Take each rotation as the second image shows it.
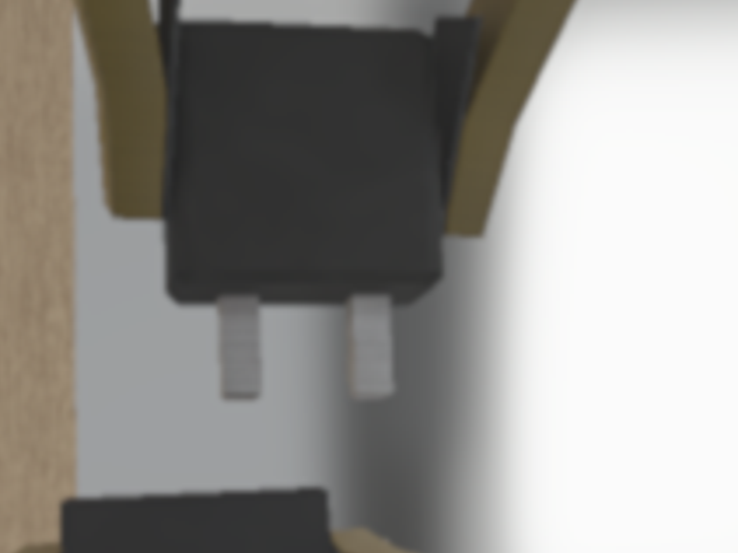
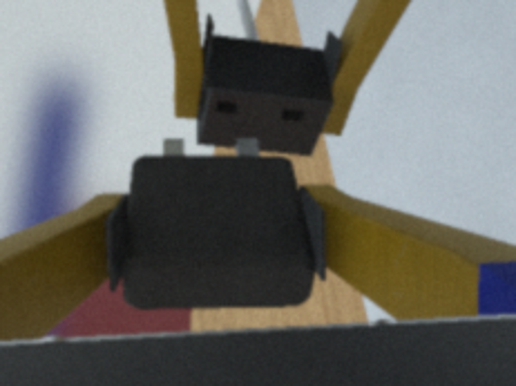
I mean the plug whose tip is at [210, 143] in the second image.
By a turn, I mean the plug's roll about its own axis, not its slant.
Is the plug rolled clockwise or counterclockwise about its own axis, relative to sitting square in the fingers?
Clockwise
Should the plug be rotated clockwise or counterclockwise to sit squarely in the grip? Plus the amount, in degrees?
4 deg counterclockwise
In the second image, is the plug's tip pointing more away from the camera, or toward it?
Away
